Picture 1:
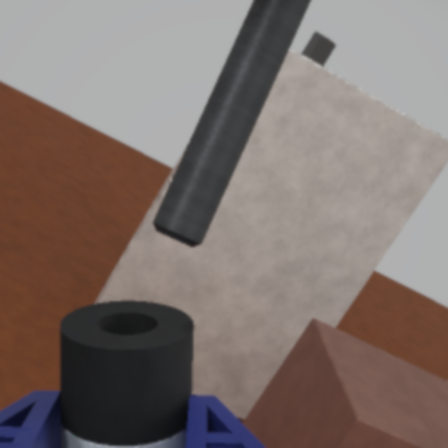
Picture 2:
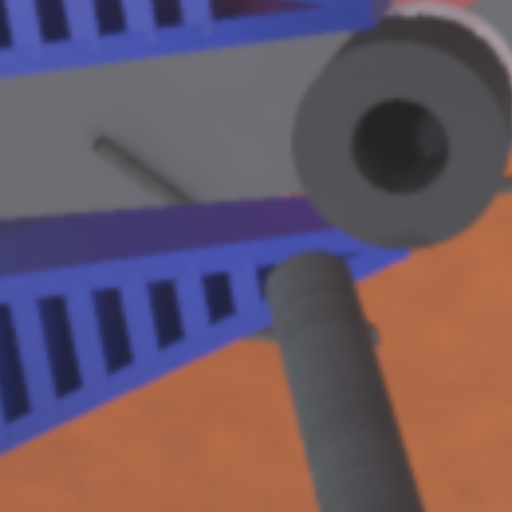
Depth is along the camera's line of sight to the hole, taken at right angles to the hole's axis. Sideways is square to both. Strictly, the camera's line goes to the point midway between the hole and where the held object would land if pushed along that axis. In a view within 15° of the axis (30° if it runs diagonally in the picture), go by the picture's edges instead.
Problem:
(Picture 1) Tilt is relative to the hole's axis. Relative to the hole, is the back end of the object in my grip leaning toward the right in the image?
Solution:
Yes

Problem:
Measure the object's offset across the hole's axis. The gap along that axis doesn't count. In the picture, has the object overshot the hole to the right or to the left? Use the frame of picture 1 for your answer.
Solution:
It has overshot to the right.

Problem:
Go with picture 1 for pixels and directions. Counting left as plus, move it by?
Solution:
8 mm

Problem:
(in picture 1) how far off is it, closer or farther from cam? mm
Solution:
closer, 9 mm

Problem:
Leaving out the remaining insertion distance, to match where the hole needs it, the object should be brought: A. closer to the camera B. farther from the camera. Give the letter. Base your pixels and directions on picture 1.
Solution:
B

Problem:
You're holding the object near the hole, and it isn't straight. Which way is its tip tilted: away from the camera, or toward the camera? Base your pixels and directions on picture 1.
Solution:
toward

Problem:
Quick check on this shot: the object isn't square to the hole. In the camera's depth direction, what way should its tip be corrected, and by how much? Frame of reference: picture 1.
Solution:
Away from the camera, 15°

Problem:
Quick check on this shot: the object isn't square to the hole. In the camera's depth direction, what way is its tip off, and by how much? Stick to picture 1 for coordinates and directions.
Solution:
Toward the camera, 15°
